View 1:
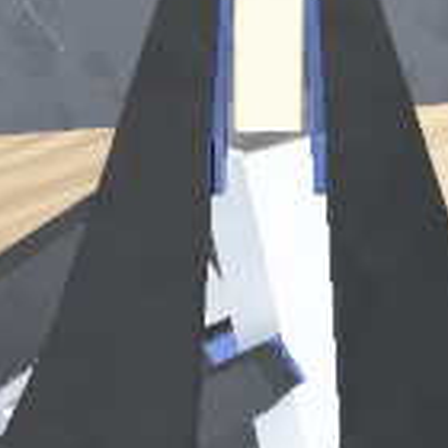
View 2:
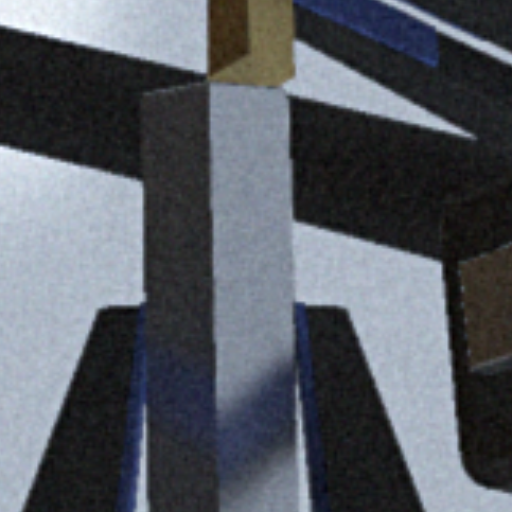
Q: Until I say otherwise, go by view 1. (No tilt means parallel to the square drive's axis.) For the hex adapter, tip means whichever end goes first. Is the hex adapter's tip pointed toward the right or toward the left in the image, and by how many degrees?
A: Toward the left, 11°
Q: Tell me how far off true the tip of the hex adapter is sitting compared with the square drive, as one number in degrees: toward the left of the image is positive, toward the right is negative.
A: 11°
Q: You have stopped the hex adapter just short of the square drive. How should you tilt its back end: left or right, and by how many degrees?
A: Left, 11°
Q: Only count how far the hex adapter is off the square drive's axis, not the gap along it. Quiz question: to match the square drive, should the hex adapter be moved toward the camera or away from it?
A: Toward it
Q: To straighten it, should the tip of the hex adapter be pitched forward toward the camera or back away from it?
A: The tip should be pitched forward toward the camera.
